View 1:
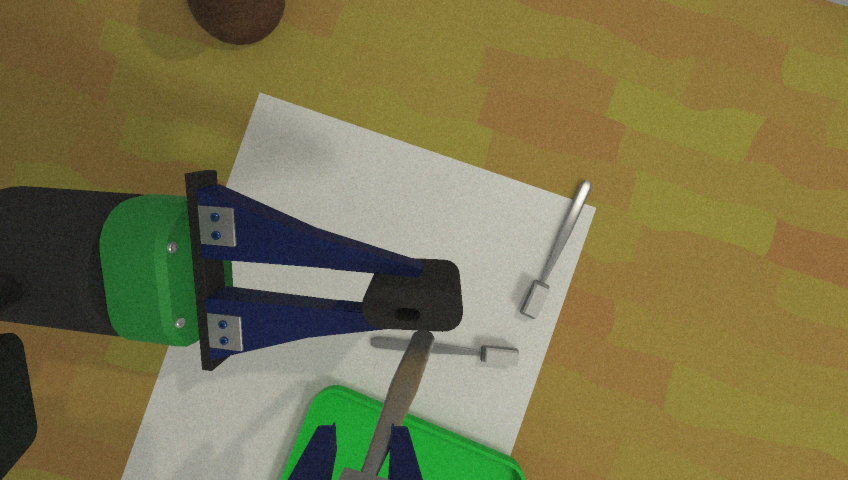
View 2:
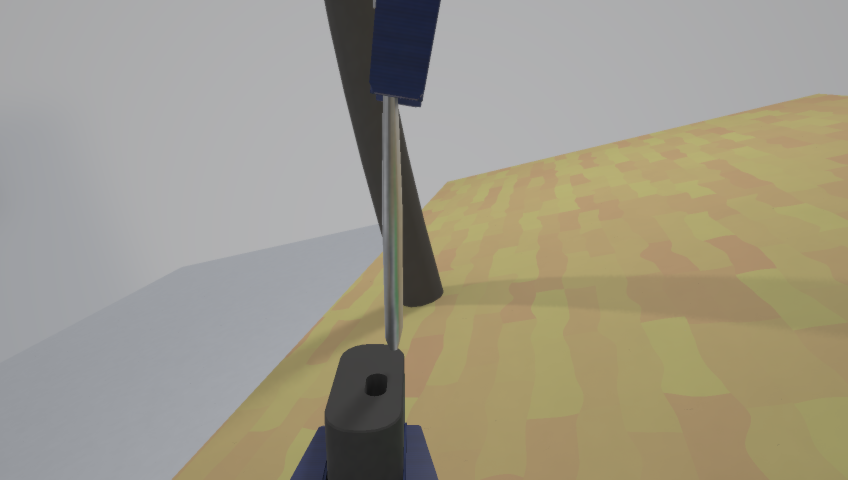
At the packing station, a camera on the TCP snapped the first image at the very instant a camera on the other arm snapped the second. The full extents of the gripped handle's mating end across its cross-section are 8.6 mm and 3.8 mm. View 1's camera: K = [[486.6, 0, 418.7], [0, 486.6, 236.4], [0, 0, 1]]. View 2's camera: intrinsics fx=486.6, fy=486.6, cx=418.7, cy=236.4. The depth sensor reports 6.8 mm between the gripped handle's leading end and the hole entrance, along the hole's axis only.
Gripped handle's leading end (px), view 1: (425, 333)
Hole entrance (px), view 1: (407, 314)
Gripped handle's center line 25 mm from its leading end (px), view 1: (412, 365)
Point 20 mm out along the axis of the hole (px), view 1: (403, 337)
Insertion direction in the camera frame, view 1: [0.05, -0.25, 0.97]
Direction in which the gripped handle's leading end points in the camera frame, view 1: [0.19, -0.24, 0.95]
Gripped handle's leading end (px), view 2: (394, 344)
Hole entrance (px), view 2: (376, 384)
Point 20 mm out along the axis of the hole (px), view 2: (374, 308)
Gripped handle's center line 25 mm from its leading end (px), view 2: (393, 256)
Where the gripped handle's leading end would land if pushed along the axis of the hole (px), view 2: (394, 368)
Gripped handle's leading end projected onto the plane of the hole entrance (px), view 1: (426, 325)

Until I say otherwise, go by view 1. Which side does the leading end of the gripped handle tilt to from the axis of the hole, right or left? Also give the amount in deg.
8 degrees right

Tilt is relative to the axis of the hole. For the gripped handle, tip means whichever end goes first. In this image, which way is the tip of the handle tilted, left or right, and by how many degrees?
Right, 8 degrees

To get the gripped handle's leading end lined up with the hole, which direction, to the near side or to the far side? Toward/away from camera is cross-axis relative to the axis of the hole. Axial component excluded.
Near side

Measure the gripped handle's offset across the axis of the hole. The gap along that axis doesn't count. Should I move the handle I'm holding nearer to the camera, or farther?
I should move it nearer.

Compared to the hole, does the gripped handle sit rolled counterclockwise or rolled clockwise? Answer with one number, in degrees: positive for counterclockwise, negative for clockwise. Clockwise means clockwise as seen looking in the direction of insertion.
-8

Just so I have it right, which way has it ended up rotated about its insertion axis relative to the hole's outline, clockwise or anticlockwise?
Clockwise

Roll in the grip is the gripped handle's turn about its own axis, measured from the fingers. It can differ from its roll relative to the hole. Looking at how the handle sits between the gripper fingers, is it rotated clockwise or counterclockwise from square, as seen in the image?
Clockwise

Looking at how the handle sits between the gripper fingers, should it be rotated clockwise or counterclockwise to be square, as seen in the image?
Counterclockwise

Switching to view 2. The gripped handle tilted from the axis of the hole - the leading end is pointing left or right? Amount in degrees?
0 degrees

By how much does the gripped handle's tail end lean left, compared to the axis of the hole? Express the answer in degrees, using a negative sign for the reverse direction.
0
